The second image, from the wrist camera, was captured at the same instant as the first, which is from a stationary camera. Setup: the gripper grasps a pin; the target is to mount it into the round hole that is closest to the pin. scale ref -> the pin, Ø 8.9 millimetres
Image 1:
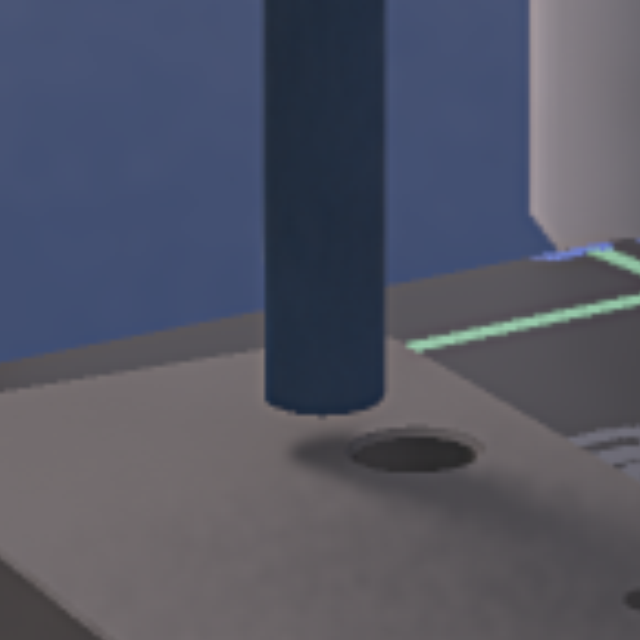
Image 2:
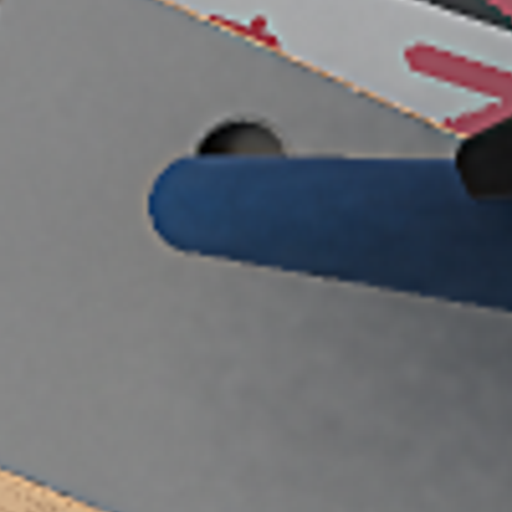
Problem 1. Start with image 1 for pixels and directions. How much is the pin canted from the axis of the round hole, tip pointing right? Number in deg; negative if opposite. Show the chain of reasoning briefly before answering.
Tip at (324, 394)
20 mm back along its center line: (324, 134)
If it were straight, that would be at (322, 131)
The difference has a component of 2.3 px right
At about 13.86 px/mm, that's 2.3 / 13.86 = 0.2 mm
Its rear end leans asin(0.2 / 20) = 1° that way, so its tip points left
Answer: -1
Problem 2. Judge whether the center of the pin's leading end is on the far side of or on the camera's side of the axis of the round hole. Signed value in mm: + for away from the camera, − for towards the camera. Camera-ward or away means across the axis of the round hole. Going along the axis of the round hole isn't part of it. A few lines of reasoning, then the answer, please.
Image 1: tip at (324, 394), round hole at (415, 449)
Image 2: tip at (196, 204), round hole at (243, 170)
Let g be the gap along the axis, d the offset away from image 1's camera, and s the offset to the right in image 1
s ≈ -6.6 mm
In image 1 it looks 4.1 mm out along the axis: 0.95 g + 0.33 d = 4.1
In image 2 it looks 3.0 mm across the axis (down is positive): -0.77 d - 0.64 s = 3.0
Solving: g = 3.8 mm, d = 1.6 mm
Answer: +1.6
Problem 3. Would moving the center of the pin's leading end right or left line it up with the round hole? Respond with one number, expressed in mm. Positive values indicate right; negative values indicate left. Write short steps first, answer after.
Tip at (324, 394), round hole at (415, 449)
Gap along the axis ≈ 3.8 mm
Pushed straight in, it lands at (325, 443)
Its miss has a component of 90.0 px left
Scale that way ≈ 13.64 px/mm
Offset = 90.0 / 13.64 = 6.6 mm
Answer: +6.6
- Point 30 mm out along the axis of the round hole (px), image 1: (413, 53)
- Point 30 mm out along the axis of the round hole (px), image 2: (425, 169)
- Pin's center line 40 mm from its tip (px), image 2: (472, 231)
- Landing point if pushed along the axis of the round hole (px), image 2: (179, 203)
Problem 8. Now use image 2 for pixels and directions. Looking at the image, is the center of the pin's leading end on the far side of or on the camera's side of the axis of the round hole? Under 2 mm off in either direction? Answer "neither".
Camera's side
